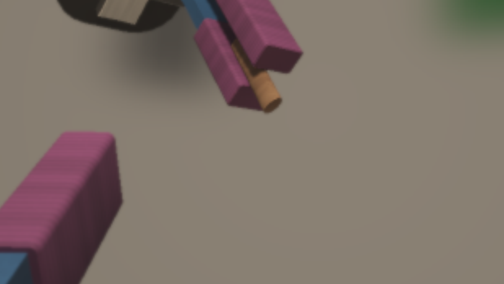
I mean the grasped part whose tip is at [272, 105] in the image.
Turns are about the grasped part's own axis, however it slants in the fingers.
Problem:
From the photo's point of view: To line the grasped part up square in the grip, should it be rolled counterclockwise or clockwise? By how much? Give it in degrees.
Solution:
17 degrees counterclockwise
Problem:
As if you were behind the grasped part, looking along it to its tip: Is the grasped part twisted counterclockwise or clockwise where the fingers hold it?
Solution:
Counterclockwise
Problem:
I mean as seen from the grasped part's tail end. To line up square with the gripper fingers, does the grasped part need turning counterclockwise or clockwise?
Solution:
Clockwise
